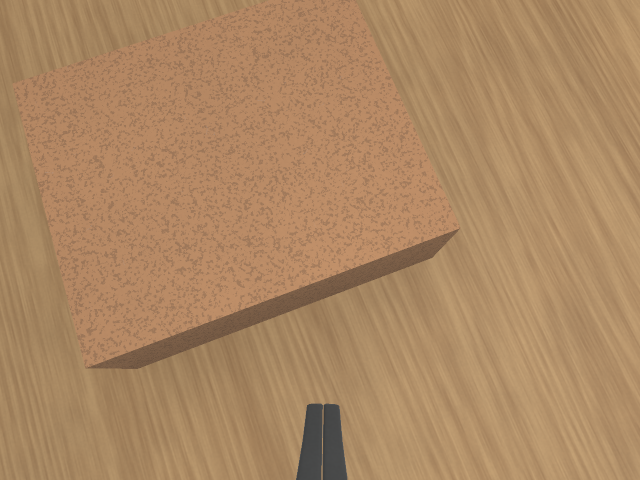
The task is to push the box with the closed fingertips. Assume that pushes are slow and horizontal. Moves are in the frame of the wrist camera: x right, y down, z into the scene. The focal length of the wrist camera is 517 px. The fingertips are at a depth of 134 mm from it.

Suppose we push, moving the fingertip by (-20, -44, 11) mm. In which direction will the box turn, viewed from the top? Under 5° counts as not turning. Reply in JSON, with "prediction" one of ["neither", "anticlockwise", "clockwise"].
{"prediction": "neither"}

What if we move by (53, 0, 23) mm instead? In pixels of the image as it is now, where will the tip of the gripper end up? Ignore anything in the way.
(495, 388)
